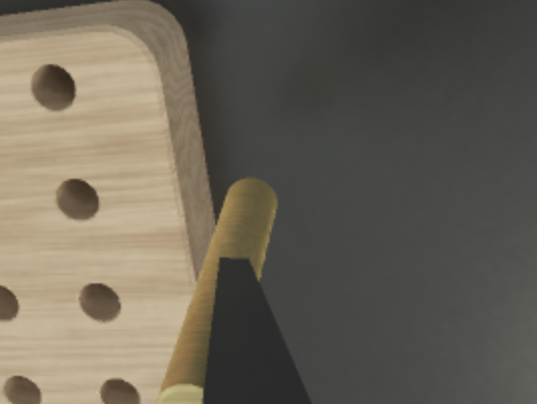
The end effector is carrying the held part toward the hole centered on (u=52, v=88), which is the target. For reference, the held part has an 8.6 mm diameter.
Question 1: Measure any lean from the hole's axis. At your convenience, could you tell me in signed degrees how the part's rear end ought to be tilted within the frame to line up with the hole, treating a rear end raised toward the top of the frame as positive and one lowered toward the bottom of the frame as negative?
+2°
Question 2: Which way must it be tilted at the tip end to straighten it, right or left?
right
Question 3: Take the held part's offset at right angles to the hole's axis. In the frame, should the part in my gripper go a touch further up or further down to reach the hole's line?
up
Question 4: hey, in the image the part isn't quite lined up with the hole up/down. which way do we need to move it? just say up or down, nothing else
up
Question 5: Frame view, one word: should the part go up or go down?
up
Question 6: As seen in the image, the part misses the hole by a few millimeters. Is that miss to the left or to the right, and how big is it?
To the right, 39.0 mm
